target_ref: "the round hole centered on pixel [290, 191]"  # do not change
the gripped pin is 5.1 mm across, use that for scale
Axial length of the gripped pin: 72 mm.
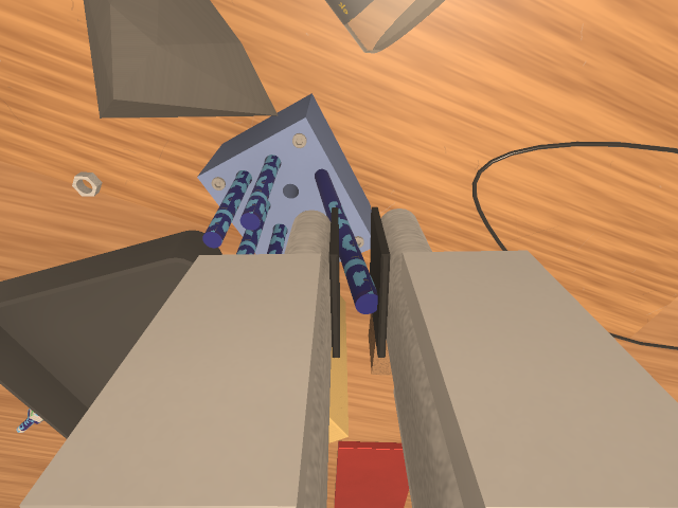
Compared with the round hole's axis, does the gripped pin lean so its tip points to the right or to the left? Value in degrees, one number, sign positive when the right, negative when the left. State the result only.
-9

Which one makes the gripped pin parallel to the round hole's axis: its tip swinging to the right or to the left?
right

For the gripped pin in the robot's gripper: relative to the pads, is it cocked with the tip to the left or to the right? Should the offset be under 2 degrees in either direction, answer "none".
left

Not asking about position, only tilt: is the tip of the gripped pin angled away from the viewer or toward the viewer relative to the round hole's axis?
away

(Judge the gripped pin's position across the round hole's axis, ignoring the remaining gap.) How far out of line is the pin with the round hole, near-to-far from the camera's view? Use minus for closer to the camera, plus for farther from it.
-8.2 mm

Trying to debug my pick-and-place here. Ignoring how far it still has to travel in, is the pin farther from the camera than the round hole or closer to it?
Closer
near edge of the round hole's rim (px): (291, 184)
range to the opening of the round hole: 14.3 cm
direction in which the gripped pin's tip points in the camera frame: [-0.15, -0.52, 0.84]
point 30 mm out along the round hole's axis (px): (280, 234)

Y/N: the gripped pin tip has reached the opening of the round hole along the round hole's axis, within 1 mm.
yes
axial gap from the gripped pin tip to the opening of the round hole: 0.6 mm
